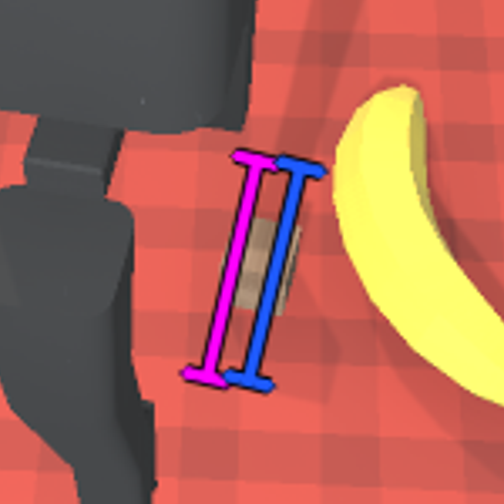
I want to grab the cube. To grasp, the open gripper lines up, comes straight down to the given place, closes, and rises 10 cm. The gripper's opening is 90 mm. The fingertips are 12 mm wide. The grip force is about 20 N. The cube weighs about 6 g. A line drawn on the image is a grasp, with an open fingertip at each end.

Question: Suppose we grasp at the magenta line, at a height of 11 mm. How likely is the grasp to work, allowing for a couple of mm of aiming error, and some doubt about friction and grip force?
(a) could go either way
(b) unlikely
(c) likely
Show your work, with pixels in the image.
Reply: Open fingertips: (207, 377) and (257, 160)
Way in: clear.
The fingers overlap it by 11 mm from their tips.
Width at the pads: 21 mm
Once gripped, the pads press on it head-on.
Weight: about 6 g
Center of mass: (259, 265), 8 mm horizontally from the middle of where it's gripped
The pads can hold that.
Answer: c
